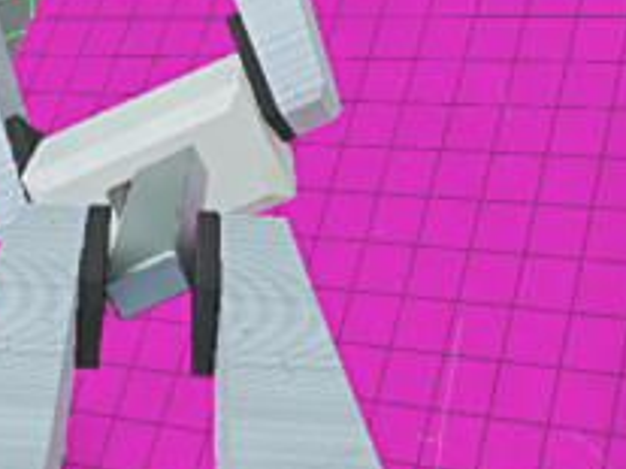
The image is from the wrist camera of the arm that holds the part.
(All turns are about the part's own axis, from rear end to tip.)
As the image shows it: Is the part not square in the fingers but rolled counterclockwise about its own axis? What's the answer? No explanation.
Yes
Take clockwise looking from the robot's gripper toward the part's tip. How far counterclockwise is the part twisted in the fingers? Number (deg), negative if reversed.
31
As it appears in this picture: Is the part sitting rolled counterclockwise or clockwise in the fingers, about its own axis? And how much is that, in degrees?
31 deg counterclockwise
